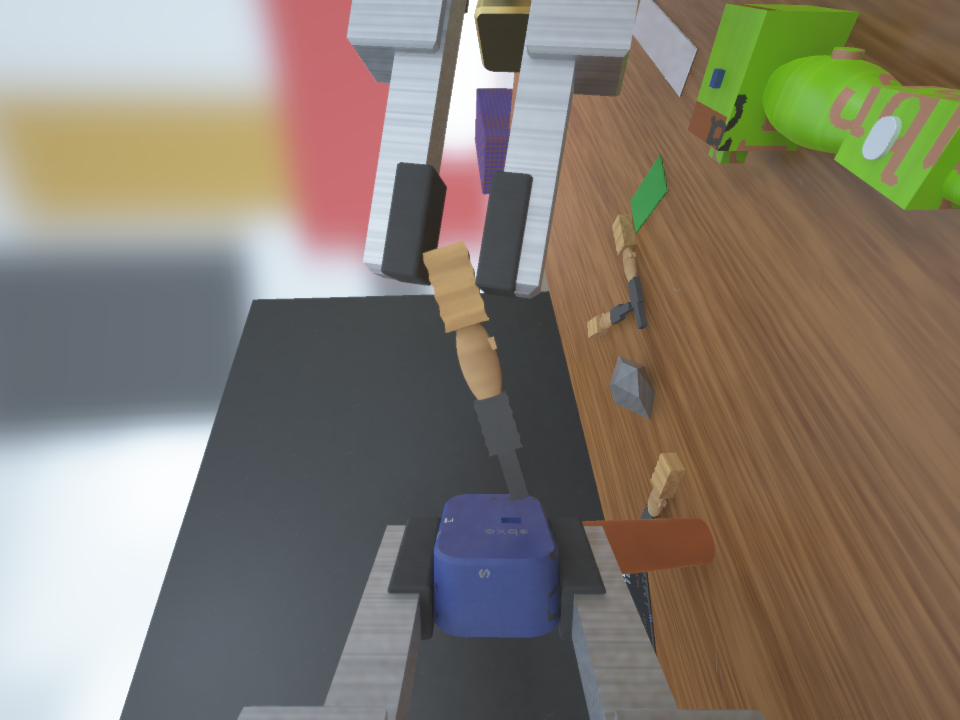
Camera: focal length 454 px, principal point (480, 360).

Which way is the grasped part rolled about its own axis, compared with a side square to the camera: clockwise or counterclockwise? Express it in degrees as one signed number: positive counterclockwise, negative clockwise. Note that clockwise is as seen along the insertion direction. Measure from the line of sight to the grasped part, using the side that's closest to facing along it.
-4
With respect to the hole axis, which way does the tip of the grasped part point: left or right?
Right
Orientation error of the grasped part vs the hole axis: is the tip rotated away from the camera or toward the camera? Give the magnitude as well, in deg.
Away, 2°
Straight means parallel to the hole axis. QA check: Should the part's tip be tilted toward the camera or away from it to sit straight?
The tip should be tilted 2° toward the camera.
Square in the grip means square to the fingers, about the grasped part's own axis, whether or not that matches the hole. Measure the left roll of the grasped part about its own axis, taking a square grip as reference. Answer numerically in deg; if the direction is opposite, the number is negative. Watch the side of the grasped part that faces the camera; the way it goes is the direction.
-9
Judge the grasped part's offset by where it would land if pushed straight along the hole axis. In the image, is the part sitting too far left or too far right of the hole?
Right
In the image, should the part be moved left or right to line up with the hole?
Left
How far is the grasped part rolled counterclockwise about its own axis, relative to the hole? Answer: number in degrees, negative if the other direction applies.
-2
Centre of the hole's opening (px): (511, 520)
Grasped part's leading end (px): (520, 496)
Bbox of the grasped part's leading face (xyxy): [511, 492, 529, 501]
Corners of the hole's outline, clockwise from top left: (501, 517), (520, 517), (521, 523), (501, 523)
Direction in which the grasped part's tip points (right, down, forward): [0.29, 0.95, 0.06]
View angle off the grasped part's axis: 69°
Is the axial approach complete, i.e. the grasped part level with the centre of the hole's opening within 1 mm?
No
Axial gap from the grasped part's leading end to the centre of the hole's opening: 7 mm
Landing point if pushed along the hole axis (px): (520, 522)
